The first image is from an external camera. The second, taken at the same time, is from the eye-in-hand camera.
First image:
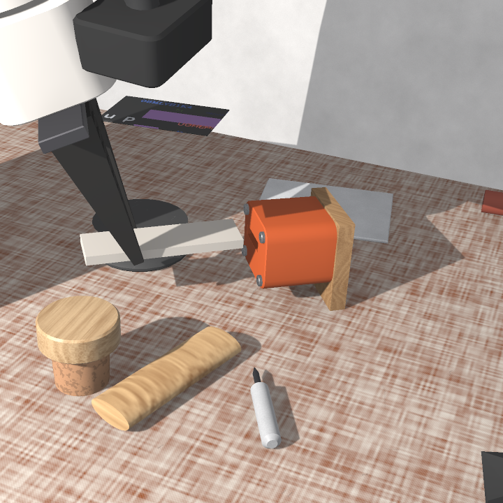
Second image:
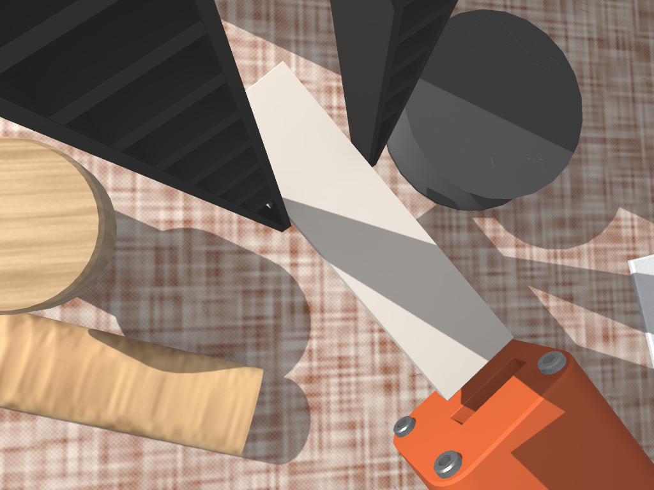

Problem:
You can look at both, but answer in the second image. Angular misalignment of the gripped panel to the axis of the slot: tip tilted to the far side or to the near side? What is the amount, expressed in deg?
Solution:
far side, 0.7°
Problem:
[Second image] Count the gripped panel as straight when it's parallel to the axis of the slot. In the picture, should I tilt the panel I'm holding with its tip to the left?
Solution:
Yes
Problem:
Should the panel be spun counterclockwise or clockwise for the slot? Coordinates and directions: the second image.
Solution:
Counterclockwise
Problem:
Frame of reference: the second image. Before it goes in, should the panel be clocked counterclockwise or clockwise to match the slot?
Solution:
counterclockwise
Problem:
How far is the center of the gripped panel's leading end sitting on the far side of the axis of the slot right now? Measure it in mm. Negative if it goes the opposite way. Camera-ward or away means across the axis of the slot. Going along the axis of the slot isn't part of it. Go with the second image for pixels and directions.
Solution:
-4.1
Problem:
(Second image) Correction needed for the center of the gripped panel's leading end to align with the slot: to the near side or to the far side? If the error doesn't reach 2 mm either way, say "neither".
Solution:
far side
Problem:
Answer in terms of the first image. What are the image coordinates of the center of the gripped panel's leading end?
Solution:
[237, 233]
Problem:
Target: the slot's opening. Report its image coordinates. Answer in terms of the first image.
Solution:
[252, 238]
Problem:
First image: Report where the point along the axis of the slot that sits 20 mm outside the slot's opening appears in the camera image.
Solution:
[217, 241]
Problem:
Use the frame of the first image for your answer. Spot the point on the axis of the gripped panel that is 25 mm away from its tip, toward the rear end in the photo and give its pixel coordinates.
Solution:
[194, 237]
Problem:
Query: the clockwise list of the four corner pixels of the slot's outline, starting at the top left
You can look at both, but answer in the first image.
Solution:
[247, 224], [258, 243], [257, 253], [247, 233]
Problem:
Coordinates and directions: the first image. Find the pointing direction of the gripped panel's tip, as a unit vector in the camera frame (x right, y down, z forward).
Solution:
[0.95, -0.11, 0.28]
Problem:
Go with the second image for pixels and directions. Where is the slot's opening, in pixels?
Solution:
[488, 389]
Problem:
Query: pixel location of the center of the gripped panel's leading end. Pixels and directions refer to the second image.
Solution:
[476, 366]
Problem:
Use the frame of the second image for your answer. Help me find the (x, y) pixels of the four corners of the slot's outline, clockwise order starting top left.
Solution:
[450, 416], [512, 357], [526, 361], [461, 424]
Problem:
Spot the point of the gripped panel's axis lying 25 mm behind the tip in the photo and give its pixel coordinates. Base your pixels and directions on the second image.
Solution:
[411, 289]
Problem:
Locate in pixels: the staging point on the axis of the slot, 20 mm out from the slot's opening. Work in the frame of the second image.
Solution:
[441, 328]
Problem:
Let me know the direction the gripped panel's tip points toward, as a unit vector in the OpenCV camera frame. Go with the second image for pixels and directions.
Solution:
[0.65, 0.76, 0.06]
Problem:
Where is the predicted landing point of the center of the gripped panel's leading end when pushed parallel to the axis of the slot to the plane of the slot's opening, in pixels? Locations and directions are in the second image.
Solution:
[497, 393]
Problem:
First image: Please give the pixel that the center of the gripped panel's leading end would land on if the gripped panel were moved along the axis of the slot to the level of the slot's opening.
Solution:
[252, 231]
